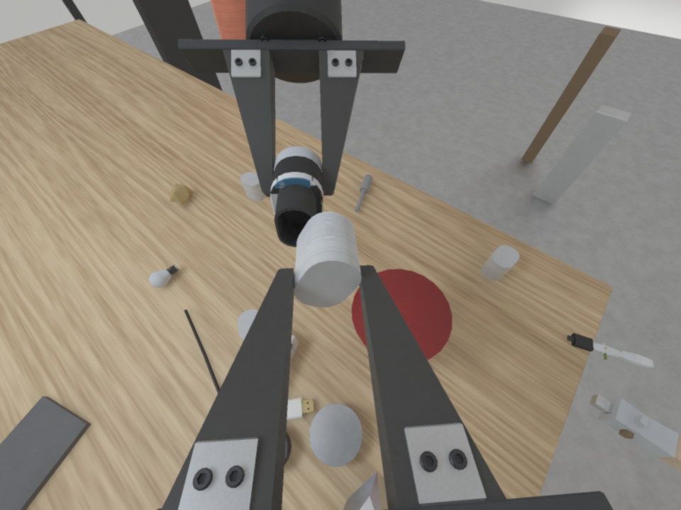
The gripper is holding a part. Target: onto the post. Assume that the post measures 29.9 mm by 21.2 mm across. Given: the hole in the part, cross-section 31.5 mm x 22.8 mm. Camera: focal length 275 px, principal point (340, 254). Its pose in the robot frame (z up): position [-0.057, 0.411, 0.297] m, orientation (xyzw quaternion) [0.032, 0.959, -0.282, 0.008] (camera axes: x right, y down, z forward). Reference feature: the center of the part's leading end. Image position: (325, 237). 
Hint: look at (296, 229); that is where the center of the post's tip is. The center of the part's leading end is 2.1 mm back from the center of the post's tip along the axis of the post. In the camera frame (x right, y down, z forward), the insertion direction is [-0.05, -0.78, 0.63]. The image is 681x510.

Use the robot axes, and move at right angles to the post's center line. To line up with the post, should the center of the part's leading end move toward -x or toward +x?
+x
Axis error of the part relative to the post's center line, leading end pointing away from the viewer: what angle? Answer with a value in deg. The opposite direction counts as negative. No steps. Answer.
6
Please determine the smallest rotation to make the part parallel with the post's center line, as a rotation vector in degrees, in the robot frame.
[-5, 0, -1]
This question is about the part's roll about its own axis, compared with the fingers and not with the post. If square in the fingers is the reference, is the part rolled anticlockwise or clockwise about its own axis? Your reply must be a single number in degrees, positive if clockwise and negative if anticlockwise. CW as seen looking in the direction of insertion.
30
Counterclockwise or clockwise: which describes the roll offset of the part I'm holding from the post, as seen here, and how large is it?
Clockwise, 30°.
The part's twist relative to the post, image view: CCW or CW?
CW
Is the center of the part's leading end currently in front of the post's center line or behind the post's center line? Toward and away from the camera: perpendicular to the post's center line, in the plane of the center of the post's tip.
behind
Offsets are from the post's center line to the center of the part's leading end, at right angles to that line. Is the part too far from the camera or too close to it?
Too far from the camera, by 3.4 mm.
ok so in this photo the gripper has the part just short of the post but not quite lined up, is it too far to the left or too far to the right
too far to the right
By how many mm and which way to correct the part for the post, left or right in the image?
15.7 mm left
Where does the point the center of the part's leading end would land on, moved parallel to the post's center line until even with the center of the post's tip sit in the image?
(325, 234)
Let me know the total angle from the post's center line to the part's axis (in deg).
6°
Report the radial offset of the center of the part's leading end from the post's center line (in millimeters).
16.1 mm
